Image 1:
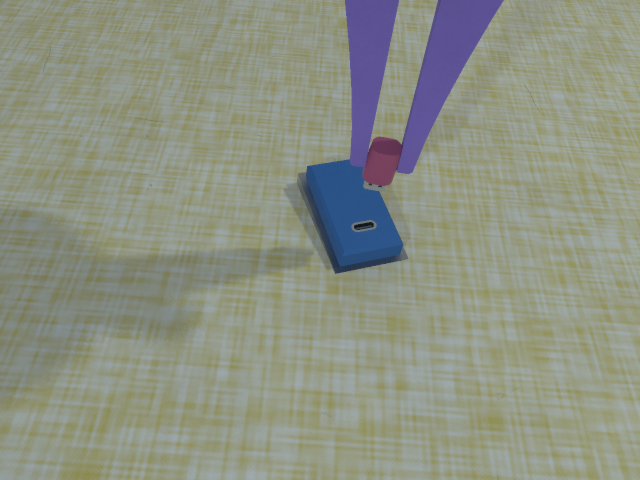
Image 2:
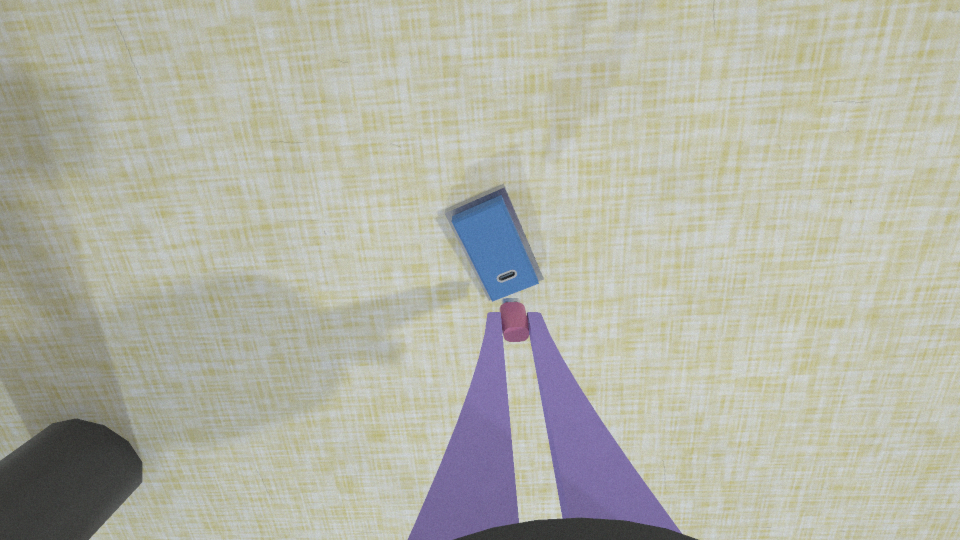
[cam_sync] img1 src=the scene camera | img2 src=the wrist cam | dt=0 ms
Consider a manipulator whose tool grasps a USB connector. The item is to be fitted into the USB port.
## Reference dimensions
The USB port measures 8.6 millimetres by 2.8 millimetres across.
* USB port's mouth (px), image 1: (364, 226)
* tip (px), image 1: (373, 188)
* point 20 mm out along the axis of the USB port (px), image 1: (372, 193)
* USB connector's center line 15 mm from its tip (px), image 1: (381, 162)
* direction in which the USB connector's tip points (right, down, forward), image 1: [-0.12, 0.53, 0.84]
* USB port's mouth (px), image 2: (506, 276)
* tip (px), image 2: (510, 300)
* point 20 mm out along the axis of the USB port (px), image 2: (509, 296)
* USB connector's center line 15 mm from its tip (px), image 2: (513, 320)
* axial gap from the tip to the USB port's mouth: 23.4 mm
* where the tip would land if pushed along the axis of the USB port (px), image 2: (506, 276)
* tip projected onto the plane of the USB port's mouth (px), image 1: (364, 226)
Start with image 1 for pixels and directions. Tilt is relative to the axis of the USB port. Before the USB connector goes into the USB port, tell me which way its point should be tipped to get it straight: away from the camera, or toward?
Toward
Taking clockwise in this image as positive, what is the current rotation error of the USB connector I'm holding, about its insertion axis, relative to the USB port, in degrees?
+24°
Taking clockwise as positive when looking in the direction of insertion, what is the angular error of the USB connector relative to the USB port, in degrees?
24°
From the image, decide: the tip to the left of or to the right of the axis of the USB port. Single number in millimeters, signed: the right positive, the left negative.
0.0
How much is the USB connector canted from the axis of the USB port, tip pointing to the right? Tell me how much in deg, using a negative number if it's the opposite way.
-2
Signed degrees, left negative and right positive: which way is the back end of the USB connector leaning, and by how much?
+2°
